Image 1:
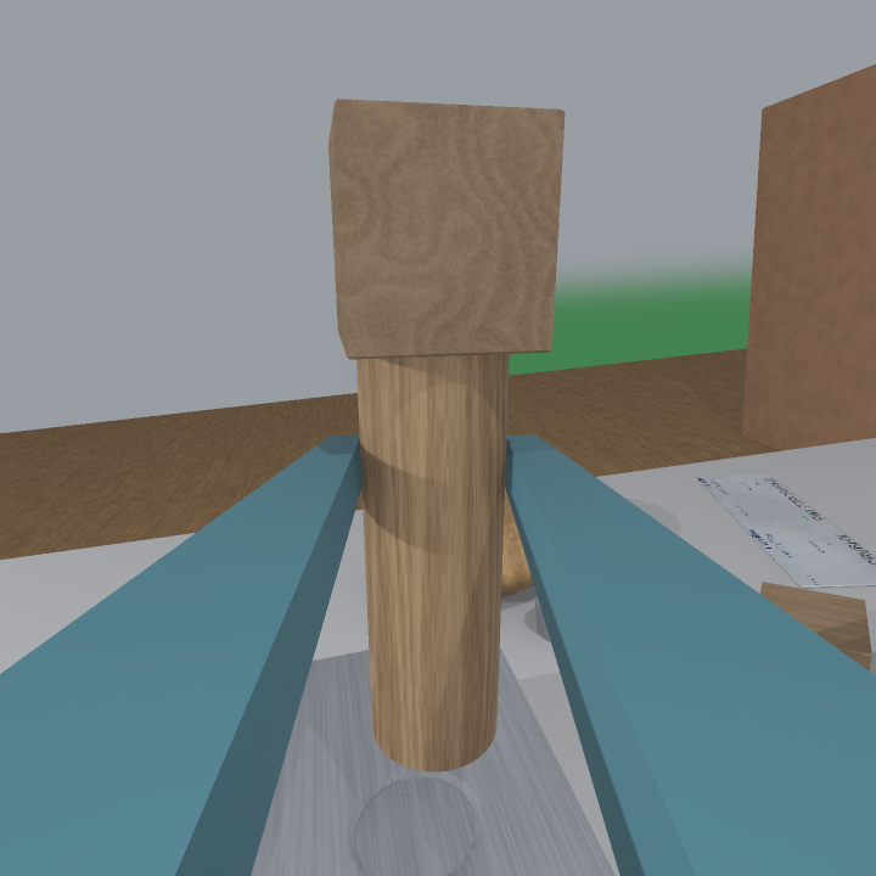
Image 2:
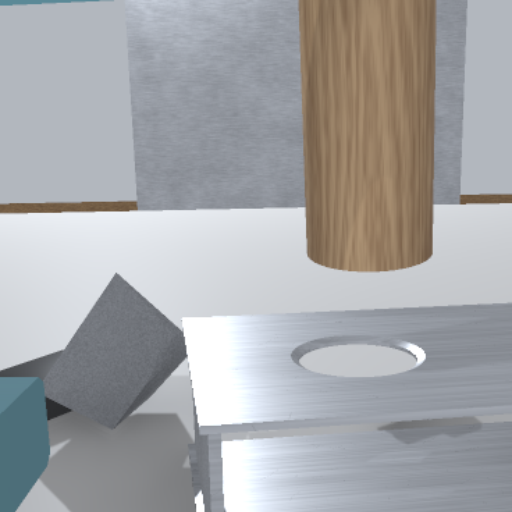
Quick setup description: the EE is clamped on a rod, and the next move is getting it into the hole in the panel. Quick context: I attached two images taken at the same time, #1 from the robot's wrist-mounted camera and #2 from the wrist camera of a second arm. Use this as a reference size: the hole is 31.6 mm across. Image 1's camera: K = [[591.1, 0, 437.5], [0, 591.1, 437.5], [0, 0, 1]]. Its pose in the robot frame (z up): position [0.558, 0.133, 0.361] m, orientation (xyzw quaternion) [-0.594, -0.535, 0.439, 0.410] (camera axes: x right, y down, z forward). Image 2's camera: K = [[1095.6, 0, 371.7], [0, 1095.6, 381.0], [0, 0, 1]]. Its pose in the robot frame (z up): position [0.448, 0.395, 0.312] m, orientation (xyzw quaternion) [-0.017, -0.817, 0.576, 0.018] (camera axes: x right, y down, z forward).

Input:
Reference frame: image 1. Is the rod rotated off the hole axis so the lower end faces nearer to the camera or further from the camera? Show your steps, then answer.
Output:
Lower end at (434, 720)
50 mm back along its center line: (433, 541)
If it were straight, that would be at (415, 539)
The difference has a component of 2.7 px nearer to the camera
At about 1.95 px/mm, that's 2.7 / 1.95 = 1.4 mm
Its rear end leans asin(1.4 / 50) = 2° that way, so its lower end points further from the camera
Final answer: further
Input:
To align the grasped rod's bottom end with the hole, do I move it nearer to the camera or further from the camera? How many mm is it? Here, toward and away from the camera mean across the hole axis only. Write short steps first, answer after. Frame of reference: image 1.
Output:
Image 1: lower end at (434, 720), hole at (415, 822)
Image 2: lower end at (369, 251), hole at (358, 354)
Let g be the gap along the axis, d the offset away from image 1's camera, and s the offset to the right in image 1
s ≈ 7.9 mm
In image 1 it looks 20.7 mm out along the axis: 0.66 g + 0.75 d - 0.02 s = 20.7
In image 2 it looks 25.7 mm out along the axis: 0.95 g + 0.03 d - 0.31 s = 25.7
Solving: g = 29.6 mm, d = 1.8 mm
Final answer: nearer, 1.8 mm
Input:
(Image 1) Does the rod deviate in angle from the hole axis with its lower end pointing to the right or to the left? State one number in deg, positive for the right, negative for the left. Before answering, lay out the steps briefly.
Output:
Lower end at (434, 720)
50 mm back along its center line: (433, 541)
If it were straight, that would be at (415, 539)
The difference has a component of 17.3 px to the right
At about 4.39 px/mm, that's 17.3 / 4.39 = 3.9 mm
Its rear end leans asin(3.9 / 50) = 4° that way, so its lower end points to the left
Final answer: -4
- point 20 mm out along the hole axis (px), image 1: (407, 761)
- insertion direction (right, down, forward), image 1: [0.08, 0.96, 0.28]
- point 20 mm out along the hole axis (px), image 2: (358, 281)
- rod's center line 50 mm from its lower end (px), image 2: (367, 43)
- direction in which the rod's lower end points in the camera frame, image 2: [0.01, 0.91, 0.41]
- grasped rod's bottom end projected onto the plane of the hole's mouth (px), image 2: (368, 364)
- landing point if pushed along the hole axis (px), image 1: (444, 811)
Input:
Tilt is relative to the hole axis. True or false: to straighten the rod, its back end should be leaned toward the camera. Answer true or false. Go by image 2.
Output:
false
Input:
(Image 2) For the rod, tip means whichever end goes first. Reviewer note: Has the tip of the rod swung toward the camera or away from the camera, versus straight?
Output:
The tip has swung 5° away from the camera.
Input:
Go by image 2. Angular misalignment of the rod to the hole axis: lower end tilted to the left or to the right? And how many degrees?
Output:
right, 1°
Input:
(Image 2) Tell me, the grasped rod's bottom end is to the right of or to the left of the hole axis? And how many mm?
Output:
right, 2.8 mm
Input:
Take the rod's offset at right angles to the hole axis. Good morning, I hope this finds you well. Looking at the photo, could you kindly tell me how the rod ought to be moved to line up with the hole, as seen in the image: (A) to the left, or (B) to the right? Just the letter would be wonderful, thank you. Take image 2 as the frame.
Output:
A
